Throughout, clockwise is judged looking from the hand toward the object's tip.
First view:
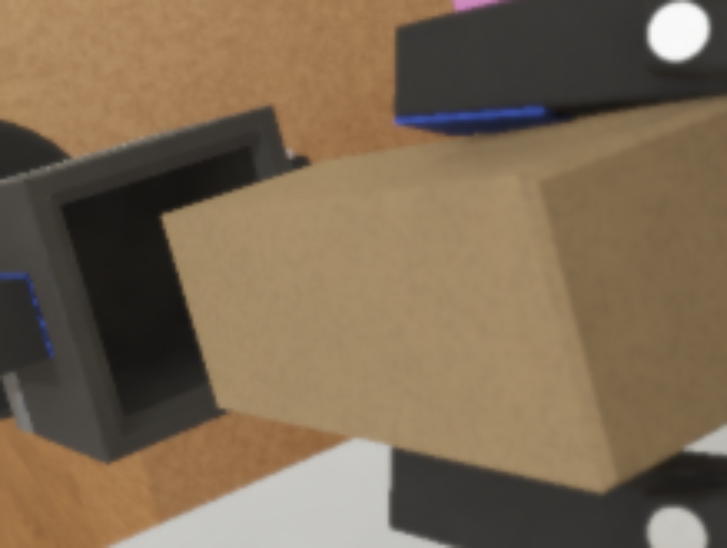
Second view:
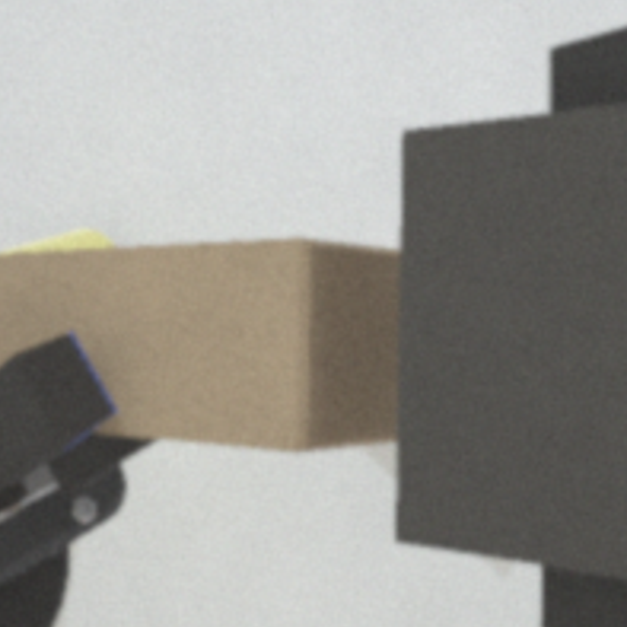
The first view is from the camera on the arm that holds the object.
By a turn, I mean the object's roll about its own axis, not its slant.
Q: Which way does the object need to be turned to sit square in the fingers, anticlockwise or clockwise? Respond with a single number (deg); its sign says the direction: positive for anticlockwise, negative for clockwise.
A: -19.1
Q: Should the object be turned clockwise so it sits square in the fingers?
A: yes
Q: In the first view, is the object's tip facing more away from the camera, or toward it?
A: away
